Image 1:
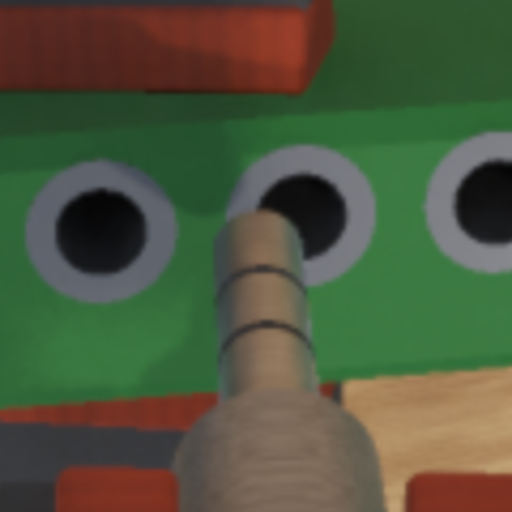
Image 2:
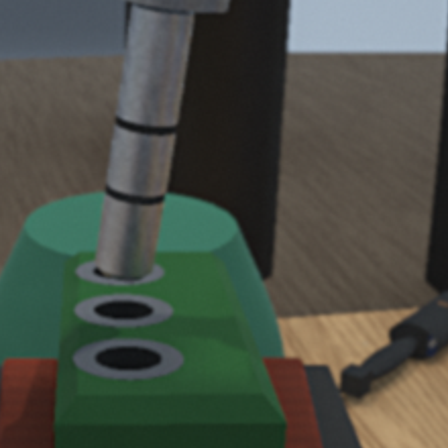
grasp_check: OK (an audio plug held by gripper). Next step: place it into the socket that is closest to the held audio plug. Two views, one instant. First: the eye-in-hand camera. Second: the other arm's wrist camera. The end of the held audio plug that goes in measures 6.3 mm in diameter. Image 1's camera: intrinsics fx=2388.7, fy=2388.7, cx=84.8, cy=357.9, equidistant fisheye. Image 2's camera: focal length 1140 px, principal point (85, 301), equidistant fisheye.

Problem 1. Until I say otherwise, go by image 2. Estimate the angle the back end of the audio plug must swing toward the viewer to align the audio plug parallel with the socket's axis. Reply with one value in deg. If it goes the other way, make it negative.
-4
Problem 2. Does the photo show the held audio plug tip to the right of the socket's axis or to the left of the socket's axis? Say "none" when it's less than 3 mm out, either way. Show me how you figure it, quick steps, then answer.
Tip at (122, 273), socket at (123, 310)
Gap along the axis ≈ 5.6 mm
Pushed straight in, it lands at (122, 322)
Its miss has a component of 1.4 px to the left
Scale that way ≈ 8.96 px/mm
Offset = 1.4 / 8.96 = 0.2 mm
=> none
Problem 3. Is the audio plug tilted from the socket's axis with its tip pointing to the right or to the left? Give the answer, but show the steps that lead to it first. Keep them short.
Tip at (122, 273)
20 mm back along its center line: (150, 94)
If it were straight, that would be at (124, 90)
The difference has a component of 25.8 px to the right
At about 9.68 px/mm, that's 25.8 / 9.68 = 2.7 mm
Its back end leans asin(2.7 / 20) = 8° that way, so its tip points to the left
=> left
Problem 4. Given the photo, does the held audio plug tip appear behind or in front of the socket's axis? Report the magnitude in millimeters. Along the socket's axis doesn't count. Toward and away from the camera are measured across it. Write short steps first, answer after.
Image 2: tip at (122, 273), socket at (123, 310)
Image 1: tip at (256, 243), socket at (301, 216)
Let g be the gap along the axis, d the offset away from image 2's camera, and s the offset to the right in image 2
s ≈ -0.2 mm
In image 2 it looks 4.0 mm out along the axis: 0.94 g + 0.33 d = 4.0
In image 1 it looks -3.7 mm across the axis (right is positive): 0.94 d - 0.34 s = -3.7
Solving: g = 5.7 mm, d = -4.0 mm
=> 4.0 mm in front
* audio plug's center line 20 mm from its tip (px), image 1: (269, 390)
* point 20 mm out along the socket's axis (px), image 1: (340, 319)
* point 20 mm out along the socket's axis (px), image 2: (125, 135)
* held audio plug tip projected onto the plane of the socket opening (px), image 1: (247, 217)
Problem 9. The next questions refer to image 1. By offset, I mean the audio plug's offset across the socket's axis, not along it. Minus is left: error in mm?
-3.7 mm
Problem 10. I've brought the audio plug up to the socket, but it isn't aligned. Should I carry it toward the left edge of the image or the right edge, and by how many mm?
The right edge, 3.7 mm
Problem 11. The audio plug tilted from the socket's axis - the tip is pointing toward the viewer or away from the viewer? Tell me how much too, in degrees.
6° toward
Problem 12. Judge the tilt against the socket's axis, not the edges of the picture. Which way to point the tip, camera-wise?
Away from the camera.
